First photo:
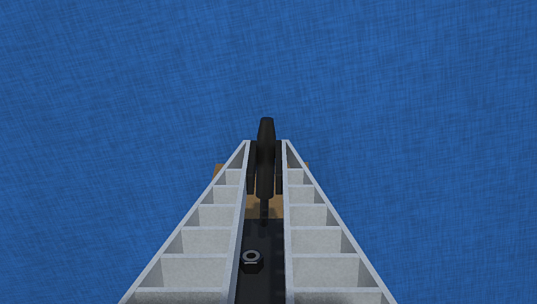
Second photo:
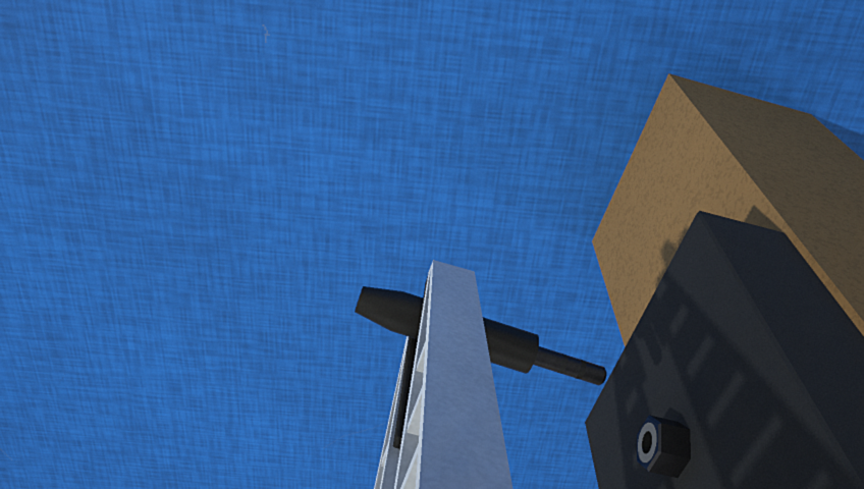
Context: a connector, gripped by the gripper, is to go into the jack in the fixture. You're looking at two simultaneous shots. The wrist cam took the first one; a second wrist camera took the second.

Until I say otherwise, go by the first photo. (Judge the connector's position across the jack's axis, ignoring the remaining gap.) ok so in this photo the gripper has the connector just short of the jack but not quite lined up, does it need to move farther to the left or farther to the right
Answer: farther to the left
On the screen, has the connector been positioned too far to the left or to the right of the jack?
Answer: It has been positioned too far to the right.
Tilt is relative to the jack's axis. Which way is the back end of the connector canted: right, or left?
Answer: It's canted right.
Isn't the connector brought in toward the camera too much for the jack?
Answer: No
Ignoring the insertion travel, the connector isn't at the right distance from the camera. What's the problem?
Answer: It's too far from the camera.
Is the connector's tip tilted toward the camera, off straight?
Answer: Yes.
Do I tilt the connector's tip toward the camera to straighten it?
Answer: No.
